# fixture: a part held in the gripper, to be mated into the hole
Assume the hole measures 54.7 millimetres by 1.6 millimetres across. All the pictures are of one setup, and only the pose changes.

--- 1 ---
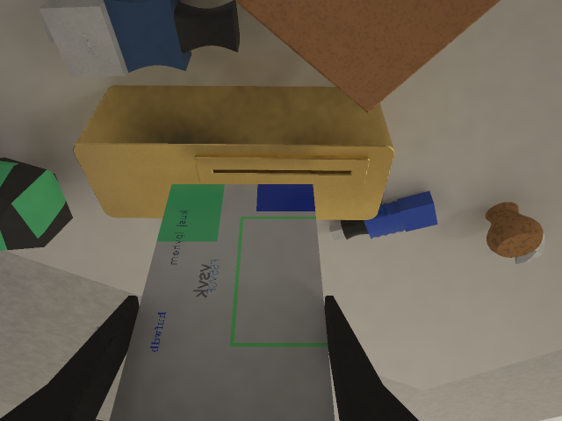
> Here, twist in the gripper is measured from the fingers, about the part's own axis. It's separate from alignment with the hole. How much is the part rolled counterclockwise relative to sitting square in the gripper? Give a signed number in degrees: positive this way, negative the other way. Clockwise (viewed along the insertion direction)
0

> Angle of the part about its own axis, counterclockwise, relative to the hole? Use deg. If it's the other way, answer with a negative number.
0

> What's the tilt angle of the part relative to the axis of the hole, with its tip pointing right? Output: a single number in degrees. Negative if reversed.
-1

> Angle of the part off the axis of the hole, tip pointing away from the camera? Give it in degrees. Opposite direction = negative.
0
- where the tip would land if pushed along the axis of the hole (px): [243, 171]

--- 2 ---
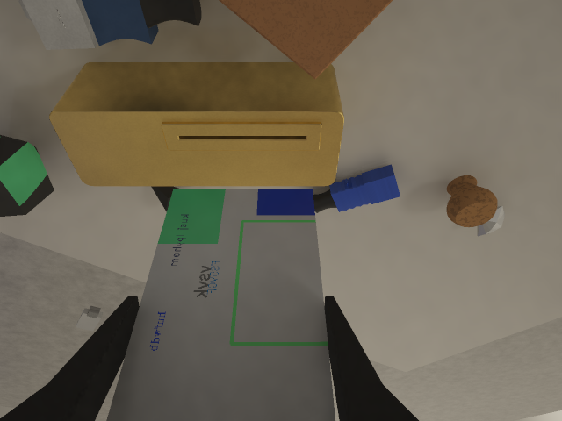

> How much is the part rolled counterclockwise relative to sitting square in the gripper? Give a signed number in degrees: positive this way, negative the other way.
0

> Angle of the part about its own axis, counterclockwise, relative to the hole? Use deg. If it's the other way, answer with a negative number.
0

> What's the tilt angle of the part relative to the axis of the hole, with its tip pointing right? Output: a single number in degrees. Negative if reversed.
0

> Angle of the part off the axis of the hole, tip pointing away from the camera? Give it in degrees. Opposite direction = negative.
3

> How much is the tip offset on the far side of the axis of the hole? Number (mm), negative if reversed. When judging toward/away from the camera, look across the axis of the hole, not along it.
3.2
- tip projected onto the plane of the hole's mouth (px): [247, 144]

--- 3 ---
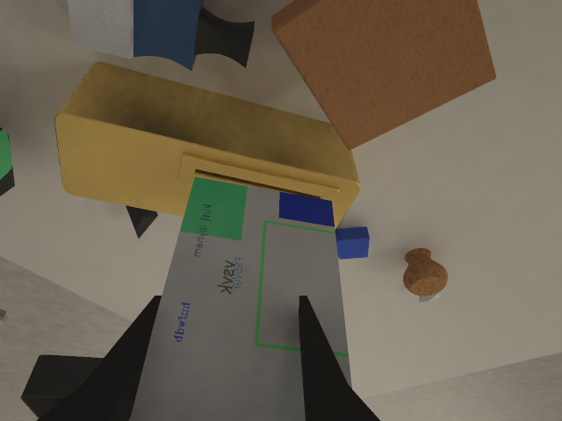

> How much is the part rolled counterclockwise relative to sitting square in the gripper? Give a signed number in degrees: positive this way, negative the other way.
-12

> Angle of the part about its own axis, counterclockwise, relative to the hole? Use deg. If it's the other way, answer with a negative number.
5

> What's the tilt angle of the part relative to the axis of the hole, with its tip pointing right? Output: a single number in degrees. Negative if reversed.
2

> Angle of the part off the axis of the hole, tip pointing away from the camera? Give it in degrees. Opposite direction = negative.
1

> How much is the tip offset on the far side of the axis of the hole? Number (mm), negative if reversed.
-8.2
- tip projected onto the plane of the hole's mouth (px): [265, 170]

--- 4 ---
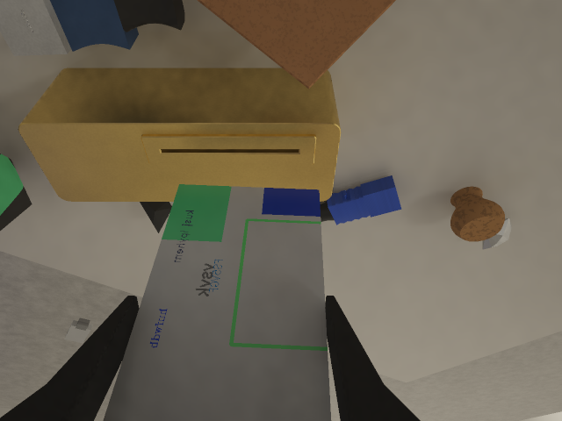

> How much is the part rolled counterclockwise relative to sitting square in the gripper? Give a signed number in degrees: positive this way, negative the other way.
-1

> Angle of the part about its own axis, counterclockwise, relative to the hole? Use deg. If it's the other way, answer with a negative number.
-1

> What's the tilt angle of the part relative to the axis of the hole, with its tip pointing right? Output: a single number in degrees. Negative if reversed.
2

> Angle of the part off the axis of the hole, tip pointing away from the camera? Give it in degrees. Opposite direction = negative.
1

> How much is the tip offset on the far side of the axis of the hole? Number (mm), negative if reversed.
5.6
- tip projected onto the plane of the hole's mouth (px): [250, 164]

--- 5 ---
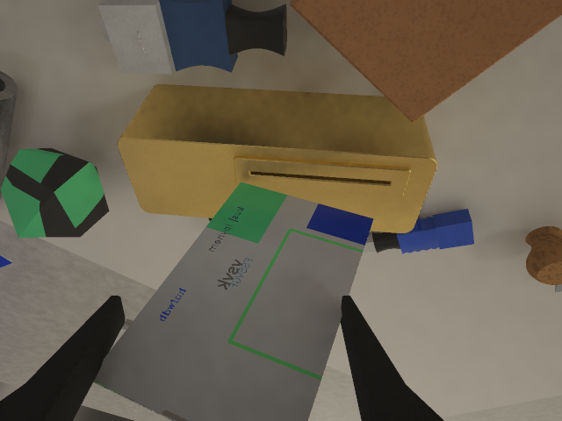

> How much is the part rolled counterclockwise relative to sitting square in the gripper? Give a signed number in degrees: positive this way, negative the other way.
-1

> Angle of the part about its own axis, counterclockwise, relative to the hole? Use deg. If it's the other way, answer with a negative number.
0

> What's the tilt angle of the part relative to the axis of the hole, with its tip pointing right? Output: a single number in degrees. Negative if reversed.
16

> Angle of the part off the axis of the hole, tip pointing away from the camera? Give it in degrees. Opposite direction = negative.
4

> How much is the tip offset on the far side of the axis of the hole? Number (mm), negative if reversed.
3.8
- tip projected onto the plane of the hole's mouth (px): [305, 184]

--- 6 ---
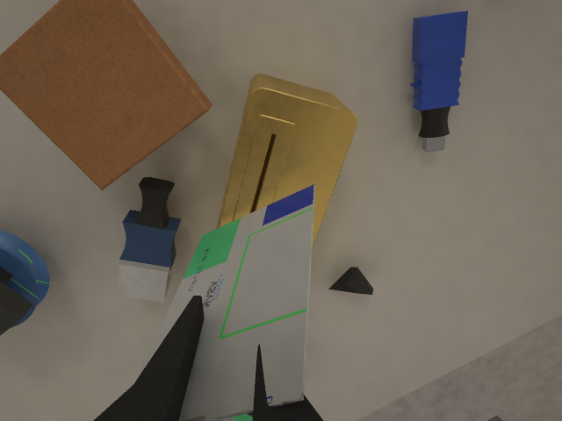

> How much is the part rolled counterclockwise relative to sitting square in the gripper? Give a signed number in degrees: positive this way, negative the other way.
31

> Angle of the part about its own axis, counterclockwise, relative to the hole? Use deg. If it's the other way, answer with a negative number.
-44

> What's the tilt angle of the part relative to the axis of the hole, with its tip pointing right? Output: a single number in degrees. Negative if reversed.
9

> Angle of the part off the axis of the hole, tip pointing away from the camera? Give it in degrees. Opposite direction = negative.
-7

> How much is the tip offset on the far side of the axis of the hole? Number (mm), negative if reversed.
3.6
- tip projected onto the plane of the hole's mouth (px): [255, 205]

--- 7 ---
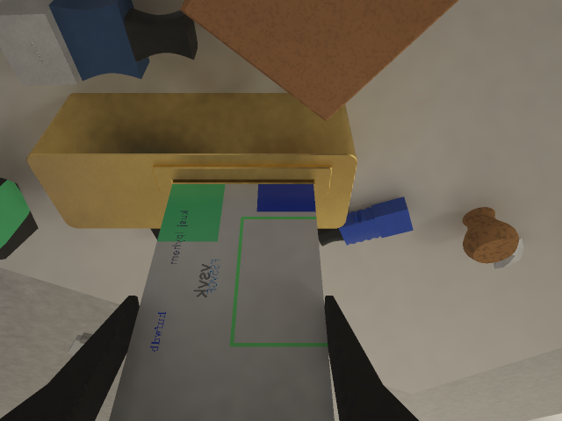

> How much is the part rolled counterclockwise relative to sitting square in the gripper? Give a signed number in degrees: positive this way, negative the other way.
0

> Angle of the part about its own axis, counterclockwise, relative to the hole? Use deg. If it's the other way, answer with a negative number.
0

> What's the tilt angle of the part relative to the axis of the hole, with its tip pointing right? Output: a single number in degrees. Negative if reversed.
0

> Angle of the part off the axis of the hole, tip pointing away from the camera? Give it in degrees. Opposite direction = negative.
0

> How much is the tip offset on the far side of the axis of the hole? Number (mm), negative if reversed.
0.0
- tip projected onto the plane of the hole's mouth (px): [243, 181]

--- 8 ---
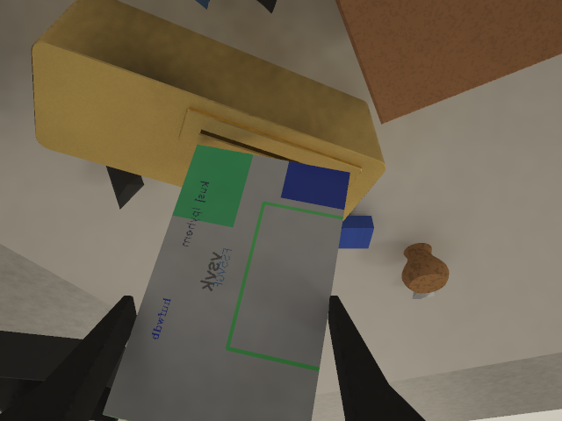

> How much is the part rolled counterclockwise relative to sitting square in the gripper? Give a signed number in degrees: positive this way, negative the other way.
0

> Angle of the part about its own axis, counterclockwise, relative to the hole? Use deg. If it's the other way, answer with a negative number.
21

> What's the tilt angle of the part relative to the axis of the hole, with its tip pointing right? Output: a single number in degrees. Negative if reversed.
12

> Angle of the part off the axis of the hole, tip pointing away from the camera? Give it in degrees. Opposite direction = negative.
-19

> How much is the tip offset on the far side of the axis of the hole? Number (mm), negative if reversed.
-4.4
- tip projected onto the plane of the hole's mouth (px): [272, 146]
